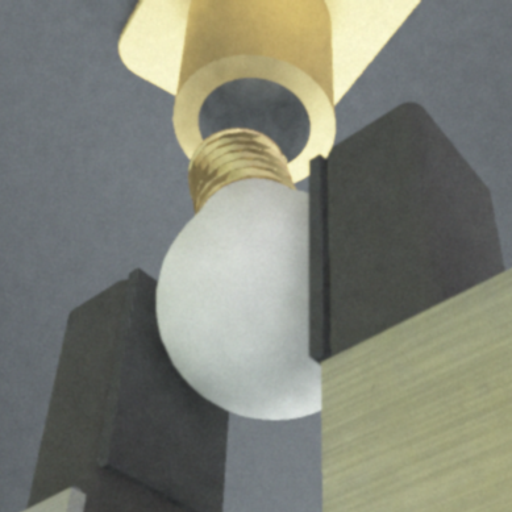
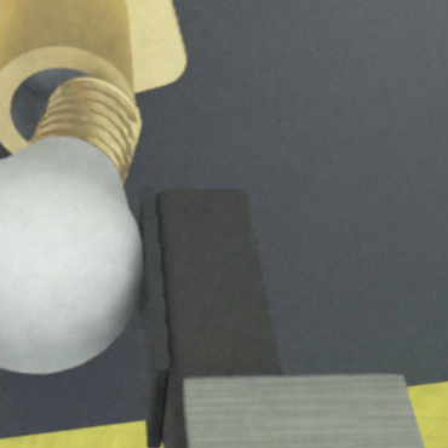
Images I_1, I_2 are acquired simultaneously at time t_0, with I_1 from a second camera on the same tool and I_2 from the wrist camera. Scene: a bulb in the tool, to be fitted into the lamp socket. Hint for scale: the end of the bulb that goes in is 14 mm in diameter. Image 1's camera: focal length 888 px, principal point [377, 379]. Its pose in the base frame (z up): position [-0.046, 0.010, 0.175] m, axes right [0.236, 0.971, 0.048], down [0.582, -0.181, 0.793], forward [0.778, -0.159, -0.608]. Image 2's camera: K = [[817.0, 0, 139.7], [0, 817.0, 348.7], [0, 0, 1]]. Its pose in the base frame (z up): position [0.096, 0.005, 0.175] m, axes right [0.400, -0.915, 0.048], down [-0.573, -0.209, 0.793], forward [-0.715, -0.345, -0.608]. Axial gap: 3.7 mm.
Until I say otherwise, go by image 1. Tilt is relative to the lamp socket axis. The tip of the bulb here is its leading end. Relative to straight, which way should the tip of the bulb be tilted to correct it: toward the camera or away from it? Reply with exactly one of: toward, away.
toward
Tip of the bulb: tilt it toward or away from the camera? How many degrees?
Toward, 10.6°
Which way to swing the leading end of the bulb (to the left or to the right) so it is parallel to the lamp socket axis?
right
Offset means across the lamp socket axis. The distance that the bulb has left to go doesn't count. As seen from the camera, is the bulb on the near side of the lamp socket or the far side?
far
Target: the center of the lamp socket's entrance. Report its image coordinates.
[255, 126]
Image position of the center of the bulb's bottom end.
[237, 171]
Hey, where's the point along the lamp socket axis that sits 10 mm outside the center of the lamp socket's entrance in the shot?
[252, 174]
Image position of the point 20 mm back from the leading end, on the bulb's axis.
[260, 254]
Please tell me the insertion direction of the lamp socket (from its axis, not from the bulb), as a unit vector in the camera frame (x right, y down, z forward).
[-0.05, -0.79, 0.61]
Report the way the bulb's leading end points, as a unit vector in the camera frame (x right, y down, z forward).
[-0.25, -0.67, 0.70]
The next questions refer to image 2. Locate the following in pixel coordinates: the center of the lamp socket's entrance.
[62, 113]
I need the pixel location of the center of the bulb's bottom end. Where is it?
[95, 116]
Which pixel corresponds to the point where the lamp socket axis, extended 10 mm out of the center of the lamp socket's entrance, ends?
[61, 156]
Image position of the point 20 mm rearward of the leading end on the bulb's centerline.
[58, 209]
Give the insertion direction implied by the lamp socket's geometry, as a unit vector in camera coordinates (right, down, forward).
[-0.05, -0.79, 0.61]
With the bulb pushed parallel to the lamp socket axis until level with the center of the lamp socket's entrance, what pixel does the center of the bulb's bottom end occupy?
[95, 100]
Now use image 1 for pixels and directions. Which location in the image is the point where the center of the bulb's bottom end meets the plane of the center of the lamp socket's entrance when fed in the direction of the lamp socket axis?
[238, 154]
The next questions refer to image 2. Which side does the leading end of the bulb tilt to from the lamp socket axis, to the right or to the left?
right
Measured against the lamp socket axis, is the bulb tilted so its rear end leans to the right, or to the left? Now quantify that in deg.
left, 14.6°
